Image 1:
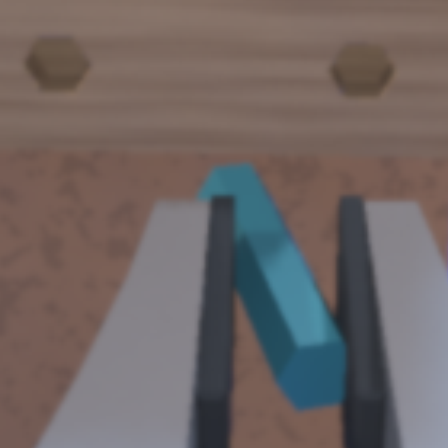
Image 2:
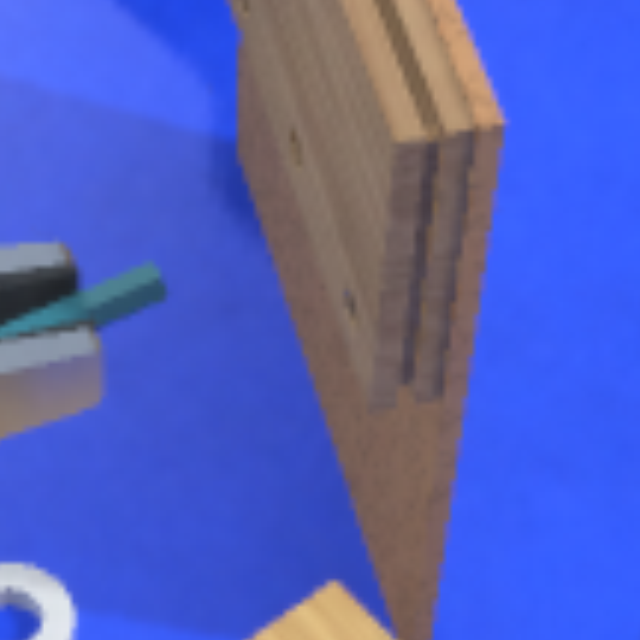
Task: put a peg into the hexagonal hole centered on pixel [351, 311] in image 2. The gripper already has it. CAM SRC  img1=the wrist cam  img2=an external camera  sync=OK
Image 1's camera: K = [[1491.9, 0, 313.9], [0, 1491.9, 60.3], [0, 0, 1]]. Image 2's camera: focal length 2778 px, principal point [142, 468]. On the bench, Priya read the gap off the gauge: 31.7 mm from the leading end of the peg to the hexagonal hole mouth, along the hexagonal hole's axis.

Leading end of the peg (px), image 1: [232, 193]
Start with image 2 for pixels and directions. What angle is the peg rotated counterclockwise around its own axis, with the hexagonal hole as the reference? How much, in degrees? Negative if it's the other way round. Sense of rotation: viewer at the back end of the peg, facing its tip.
0
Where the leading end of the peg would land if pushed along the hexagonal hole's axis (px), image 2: [329, 248]
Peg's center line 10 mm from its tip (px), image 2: [107, 302]
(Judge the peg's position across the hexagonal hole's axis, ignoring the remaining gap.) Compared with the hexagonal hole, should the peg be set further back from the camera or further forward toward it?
Further forward
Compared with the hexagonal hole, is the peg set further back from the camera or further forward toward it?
Further back
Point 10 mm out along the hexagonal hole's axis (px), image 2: [296, 321]
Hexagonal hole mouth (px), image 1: [362, 72]
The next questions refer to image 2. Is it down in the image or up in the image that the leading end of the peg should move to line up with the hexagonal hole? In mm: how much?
11.6 mm down
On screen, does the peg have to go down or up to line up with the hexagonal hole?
Down
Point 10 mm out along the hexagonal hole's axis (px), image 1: [364, 105]
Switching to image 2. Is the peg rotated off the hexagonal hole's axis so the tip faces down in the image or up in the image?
Up
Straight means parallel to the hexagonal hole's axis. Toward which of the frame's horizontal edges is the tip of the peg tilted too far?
Toward the top edge
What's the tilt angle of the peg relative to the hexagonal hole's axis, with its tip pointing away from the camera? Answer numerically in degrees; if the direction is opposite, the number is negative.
10
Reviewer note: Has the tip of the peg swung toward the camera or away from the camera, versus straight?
The tip has swung 10° away from the camera.
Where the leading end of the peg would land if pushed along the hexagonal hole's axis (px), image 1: [245, 74]
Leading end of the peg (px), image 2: [157, 280]
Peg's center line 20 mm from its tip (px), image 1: [278, 290]
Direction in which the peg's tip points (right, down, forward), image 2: [0.87, -0.40, 0.27]
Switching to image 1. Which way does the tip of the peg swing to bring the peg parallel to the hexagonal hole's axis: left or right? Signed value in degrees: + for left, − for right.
-16
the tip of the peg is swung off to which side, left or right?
left
